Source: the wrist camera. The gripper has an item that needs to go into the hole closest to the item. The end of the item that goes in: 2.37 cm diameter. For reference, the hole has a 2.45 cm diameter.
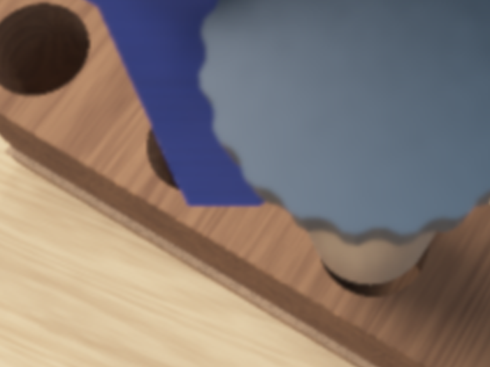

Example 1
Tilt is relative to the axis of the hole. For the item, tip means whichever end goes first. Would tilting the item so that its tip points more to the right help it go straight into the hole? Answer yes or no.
yes
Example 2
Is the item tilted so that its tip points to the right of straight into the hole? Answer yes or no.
no
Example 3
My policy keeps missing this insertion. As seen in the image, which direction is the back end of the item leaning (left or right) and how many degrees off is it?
Right, 2 degrees
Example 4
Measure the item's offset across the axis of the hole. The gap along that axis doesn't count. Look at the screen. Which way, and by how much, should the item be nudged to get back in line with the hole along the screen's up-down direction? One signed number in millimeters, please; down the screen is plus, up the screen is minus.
-1.7 mm
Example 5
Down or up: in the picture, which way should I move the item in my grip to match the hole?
up
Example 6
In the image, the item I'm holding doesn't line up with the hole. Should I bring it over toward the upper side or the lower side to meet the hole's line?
upper
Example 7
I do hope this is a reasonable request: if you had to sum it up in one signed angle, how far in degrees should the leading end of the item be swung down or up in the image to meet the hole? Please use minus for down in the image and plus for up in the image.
-8°
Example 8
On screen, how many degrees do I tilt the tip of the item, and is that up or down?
8°, down
